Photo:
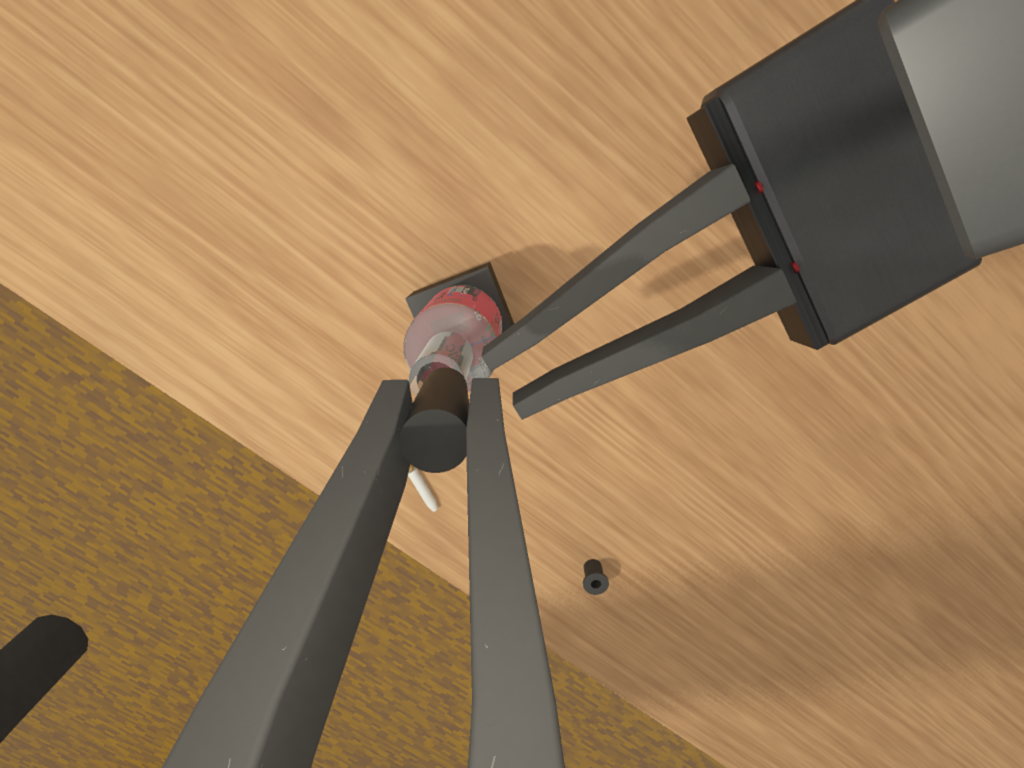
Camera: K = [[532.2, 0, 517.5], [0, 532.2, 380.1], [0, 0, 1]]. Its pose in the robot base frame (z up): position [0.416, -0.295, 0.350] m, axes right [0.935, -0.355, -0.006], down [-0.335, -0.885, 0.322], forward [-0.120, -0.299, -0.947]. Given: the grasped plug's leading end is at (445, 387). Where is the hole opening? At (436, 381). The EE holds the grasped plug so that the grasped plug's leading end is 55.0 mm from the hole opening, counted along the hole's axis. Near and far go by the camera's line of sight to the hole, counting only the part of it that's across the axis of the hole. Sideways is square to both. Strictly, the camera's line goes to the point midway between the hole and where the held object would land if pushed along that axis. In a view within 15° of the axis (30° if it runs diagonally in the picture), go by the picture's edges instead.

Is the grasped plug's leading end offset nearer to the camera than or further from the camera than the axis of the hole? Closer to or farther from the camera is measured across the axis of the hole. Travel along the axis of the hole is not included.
nearer

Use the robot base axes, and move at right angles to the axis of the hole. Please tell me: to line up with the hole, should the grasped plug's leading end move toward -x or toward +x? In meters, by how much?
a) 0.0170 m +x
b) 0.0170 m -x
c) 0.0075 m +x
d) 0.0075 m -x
b

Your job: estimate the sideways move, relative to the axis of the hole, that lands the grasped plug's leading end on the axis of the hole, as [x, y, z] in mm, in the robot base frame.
[-17.0, -11.3, 0.0]

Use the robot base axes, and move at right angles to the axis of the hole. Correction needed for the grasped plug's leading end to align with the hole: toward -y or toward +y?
-y

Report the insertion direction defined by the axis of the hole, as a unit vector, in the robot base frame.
[0.00, 0.00, -1.00]

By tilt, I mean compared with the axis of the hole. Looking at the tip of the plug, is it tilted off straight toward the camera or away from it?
Away

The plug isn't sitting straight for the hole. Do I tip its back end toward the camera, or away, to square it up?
Away
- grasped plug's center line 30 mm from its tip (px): (438, 425)
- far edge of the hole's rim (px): (429, 398)
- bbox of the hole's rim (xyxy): [416, 361, 456, 399]
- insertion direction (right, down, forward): [0.01, -0.32, 0.95]
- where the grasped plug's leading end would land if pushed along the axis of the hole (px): (463, 343)
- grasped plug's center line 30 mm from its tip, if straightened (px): (430, 426)
